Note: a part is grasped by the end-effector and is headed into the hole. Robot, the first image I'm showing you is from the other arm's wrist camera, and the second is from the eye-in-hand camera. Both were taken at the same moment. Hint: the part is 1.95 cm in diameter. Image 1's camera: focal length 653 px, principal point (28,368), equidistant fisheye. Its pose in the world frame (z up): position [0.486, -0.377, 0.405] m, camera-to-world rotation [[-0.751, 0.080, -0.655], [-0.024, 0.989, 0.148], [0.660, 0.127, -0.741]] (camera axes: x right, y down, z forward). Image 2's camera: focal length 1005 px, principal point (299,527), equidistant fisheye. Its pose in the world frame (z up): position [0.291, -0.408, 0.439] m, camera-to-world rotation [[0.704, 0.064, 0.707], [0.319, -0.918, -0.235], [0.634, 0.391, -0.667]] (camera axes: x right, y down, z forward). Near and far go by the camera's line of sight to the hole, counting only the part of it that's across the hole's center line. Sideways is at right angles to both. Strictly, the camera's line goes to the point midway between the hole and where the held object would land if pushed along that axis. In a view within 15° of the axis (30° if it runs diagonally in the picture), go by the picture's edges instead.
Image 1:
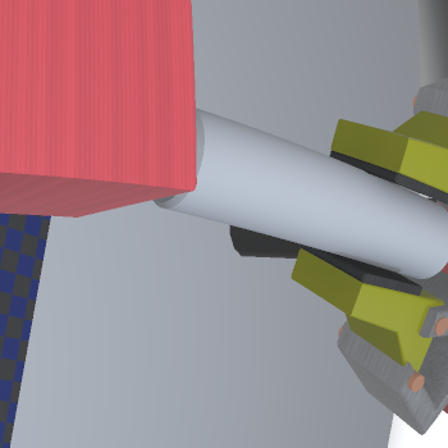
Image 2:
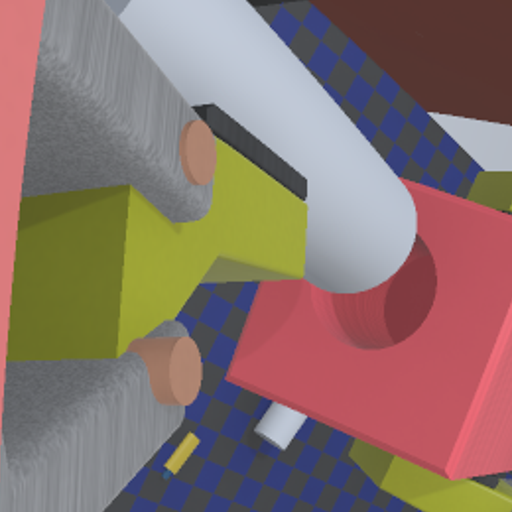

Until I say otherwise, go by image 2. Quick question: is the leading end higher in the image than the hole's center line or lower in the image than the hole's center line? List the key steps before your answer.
Leading end at (352,229), hole at (372,283)
Gap along the axis ≈ 9.5 mm
Pushed straight in, it lands at (375,241)
Its miss has a component of 39.7 px up in the image
Scale that way ≈ 6.57 px/mm
Offset = 39.7 / 6.57 = 6.0 mm
So: higher
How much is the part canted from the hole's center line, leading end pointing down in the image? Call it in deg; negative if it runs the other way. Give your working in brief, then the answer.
Leading end at (352,229)
50 mm back along its center line: (190,86)
If it were straight, that would be at (165,140)
The difference has a component of 60.3 px up in the image
At about 10.01 px/mm, that's 60.3 / 10.01 = 6.0 mm
Its back end leans asin(6.0 / 50) = 7° that way, so its leading end points down in the image
So: +7
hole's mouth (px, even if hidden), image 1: (127,112)
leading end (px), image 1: (169,155)
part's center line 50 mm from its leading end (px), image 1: (358,215)
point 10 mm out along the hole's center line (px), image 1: (176,120)
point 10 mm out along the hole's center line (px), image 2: (347,273)
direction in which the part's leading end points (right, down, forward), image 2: [0.36, 0.02, 0.93]
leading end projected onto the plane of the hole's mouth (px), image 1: (122,148)
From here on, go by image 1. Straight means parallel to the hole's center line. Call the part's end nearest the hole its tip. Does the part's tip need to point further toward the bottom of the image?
Yes
